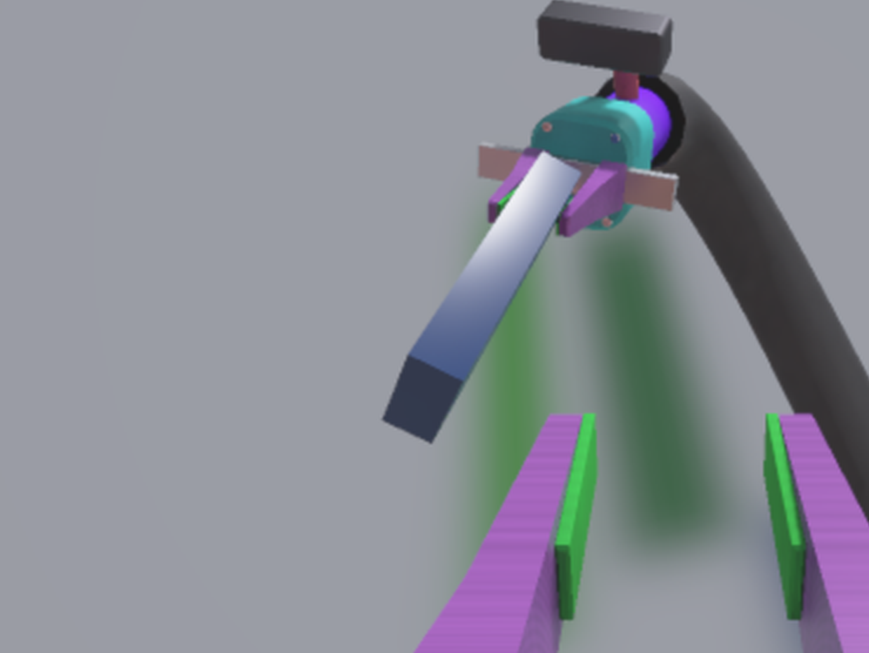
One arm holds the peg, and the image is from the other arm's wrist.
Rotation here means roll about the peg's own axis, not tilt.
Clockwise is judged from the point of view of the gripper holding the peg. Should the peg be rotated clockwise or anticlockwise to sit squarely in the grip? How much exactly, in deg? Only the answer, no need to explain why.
clockwise, 23 degrees

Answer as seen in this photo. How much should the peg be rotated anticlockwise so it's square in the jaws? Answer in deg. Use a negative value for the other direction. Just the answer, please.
23

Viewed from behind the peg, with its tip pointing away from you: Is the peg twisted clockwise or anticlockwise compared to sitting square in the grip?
anticlockwise

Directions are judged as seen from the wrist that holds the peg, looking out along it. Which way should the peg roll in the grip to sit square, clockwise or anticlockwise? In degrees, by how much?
clockwise, 23 degrees
